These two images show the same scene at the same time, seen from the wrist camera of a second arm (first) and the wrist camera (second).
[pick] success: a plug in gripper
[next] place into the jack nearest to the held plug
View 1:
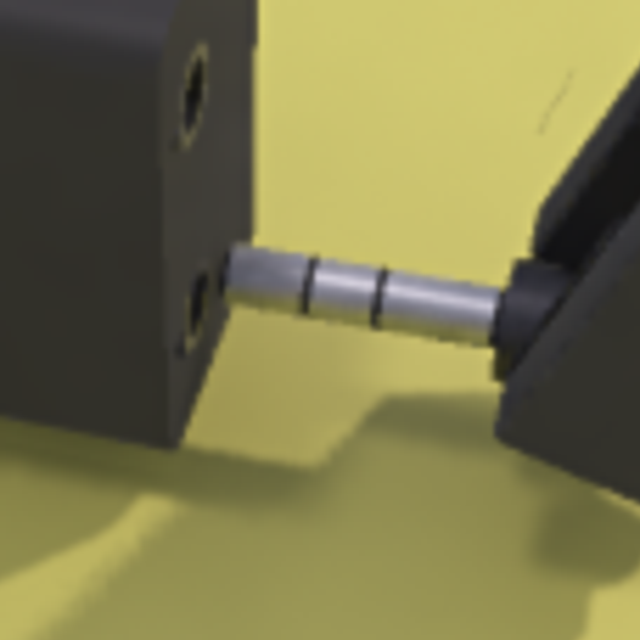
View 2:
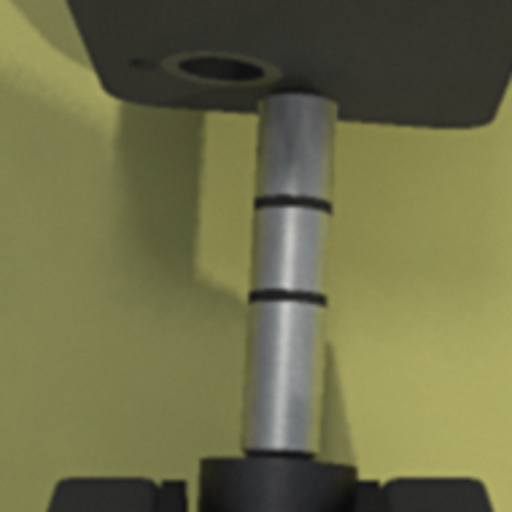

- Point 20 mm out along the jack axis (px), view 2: x=200, y=315
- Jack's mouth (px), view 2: x=221, y=69
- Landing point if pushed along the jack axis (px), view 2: x=300, y=79
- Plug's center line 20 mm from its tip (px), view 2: x=285, y=338

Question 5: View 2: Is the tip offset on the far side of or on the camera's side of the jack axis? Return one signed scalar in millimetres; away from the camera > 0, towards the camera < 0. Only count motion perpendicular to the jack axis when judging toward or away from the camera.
+1.0

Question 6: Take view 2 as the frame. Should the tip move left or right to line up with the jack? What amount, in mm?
6.4 mm left
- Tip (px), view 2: x=299, y=93
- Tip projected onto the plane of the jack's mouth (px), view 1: x=213, y=270
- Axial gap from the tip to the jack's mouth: 1.1 mm
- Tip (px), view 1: x=224, y=272
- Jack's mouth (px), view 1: x=197, y=303
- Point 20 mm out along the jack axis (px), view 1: x=383, y=340
